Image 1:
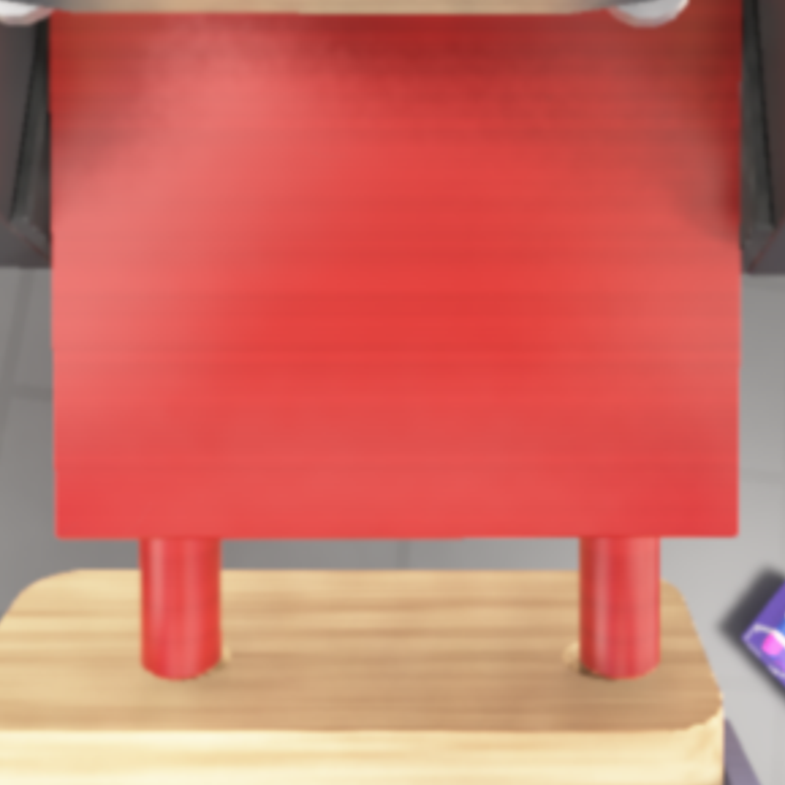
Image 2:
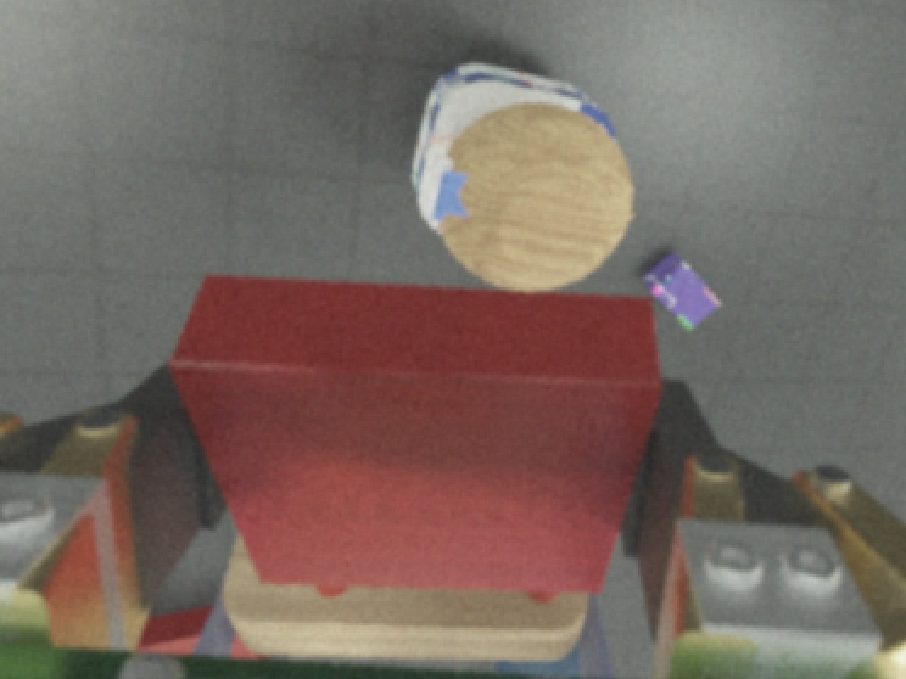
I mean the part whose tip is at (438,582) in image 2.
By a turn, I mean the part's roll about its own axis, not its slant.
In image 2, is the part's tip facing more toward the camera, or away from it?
away
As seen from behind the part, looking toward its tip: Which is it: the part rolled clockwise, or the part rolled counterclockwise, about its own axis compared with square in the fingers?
counterclockwise
